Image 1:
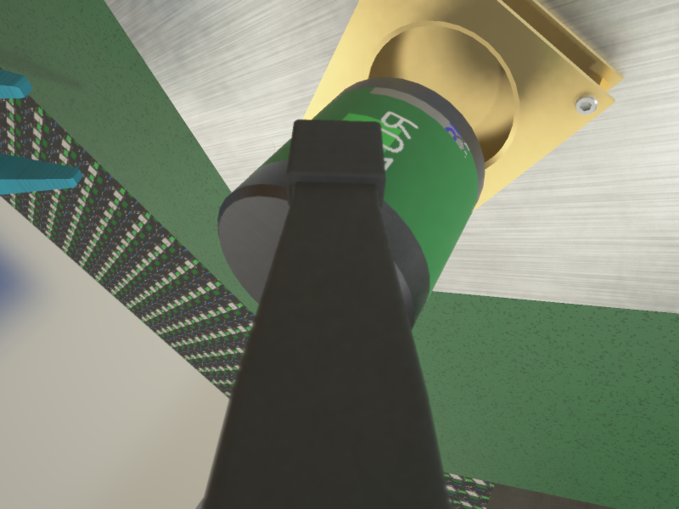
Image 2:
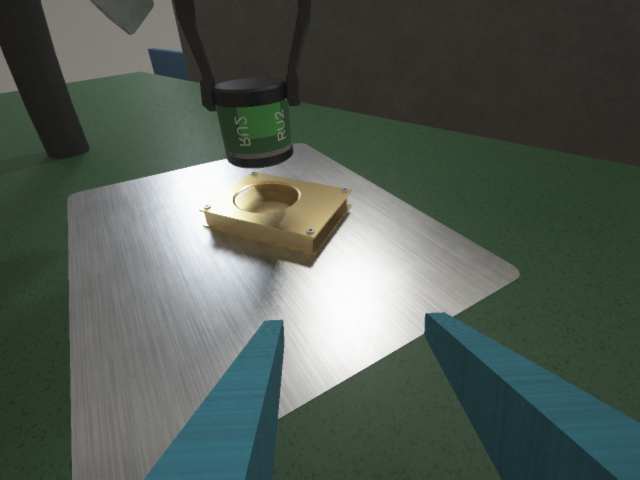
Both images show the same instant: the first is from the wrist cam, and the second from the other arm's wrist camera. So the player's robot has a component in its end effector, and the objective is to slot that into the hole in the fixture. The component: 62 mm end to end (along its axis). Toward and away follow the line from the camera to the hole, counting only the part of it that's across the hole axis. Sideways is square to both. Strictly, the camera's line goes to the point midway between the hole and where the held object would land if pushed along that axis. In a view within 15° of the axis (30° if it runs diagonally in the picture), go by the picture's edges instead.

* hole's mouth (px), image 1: (433, 108)
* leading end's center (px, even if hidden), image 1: (399, 160)
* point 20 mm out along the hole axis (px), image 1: (412, 134)
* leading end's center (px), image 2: (260, 157)
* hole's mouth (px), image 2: (266, 195)
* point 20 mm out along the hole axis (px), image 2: (264, 176)
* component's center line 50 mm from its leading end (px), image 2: (251, 98)
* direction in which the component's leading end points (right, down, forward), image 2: [0.06, 0.83, 0.55]
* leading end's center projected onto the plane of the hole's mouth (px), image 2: (265, 194)
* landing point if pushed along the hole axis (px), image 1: (441, 107)

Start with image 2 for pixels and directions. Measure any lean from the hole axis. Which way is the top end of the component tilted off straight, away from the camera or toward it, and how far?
Away from the camera, 2 degrees

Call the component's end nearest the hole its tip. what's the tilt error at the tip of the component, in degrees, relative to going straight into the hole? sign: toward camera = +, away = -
+2°

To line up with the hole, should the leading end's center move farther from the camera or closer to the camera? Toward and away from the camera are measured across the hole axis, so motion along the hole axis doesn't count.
closer

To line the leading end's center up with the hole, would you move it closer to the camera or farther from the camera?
closer

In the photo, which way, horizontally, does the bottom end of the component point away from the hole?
Right

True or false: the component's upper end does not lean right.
true

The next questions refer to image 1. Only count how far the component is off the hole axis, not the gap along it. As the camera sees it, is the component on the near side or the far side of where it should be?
the near side

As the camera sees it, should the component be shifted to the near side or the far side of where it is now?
the far side

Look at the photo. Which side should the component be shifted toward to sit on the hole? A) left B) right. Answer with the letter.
A

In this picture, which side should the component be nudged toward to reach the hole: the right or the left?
It should be nudged toward the left.
